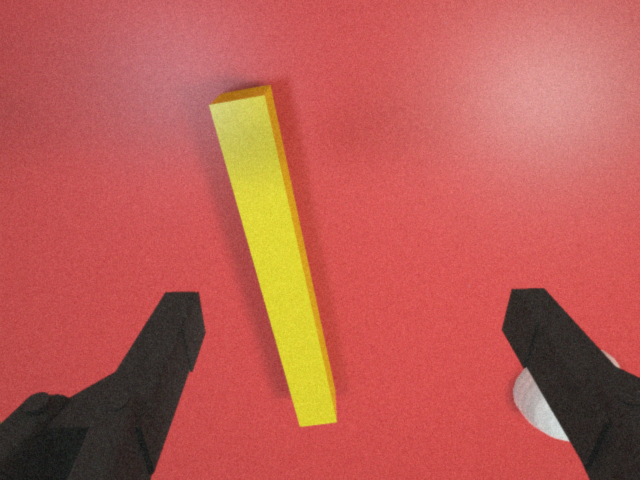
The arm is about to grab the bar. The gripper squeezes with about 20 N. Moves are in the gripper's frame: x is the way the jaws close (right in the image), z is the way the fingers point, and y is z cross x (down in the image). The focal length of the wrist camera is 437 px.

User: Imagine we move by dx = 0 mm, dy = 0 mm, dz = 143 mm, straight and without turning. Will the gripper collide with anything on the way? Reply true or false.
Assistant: true

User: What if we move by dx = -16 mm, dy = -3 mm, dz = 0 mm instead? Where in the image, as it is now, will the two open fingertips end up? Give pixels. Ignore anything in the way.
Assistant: (142, 304) and (450, 301)

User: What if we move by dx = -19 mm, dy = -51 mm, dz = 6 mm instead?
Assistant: (99, 123) and (460, 120)
